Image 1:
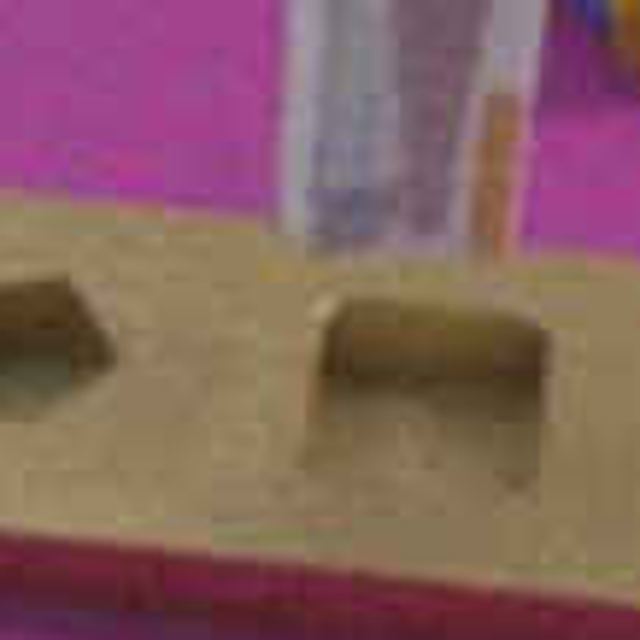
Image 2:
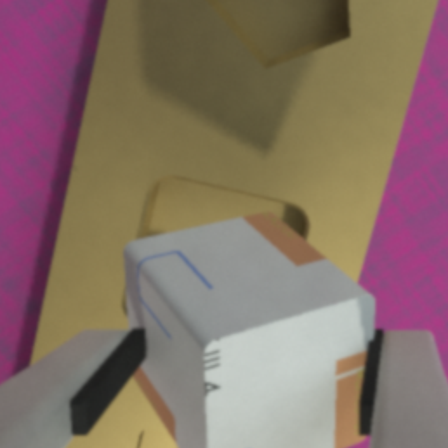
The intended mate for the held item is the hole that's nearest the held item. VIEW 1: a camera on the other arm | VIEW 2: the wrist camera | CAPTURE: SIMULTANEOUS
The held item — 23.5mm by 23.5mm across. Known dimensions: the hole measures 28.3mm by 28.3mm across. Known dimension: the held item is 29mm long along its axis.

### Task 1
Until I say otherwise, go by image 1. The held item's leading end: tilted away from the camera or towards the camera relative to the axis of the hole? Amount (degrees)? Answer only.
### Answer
29 deg towards
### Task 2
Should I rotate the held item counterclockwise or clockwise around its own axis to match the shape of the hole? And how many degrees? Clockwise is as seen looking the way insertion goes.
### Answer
16 deg clockwise
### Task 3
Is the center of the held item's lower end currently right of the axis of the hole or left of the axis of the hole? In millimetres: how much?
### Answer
5.8 mm left
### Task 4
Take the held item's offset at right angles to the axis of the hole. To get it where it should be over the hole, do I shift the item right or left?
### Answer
right
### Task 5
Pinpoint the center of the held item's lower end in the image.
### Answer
(389, 223)
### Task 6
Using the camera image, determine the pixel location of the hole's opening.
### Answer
(424, 394)
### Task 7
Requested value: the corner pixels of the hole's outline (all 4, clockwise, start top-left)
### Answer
(325, 296), (551, 320), (529, 497), (293, 470)
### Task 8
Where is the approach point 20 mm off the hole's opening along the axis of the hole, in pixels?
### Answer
(435, 276)
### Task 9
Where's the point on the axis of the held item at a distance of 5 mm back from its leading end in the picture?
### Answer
(394, 179)
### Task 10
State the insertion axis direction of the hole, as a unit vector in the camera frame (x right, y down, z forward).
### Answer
[0.02, 0.49, 0.87]
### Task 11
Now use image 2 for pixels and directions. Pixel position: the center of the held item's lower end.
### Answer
(205, 294)
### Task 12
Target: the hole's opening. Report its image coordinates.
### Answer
(216, 264)
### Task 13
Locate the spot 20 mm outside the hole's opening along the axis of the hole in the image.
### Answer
(203, 308)
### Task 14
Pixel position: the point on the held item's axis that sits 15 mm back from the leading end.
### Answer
(247, 342)
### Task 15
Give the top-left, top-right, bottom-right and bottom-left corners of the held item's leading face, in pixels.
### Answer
(122, 242), (275, 209), (275, 339), (132, 382)
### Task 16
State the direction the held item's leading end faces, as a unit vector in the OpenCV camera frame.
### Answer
[-0.58, -0.32, 0.74]
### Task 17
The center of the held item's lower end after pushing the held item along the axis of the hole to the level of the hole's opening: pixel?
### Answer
(222, 235)
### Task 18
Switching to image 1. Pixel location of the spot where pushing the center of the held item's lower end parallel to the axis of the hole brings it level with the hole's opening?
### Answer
(378, 389)
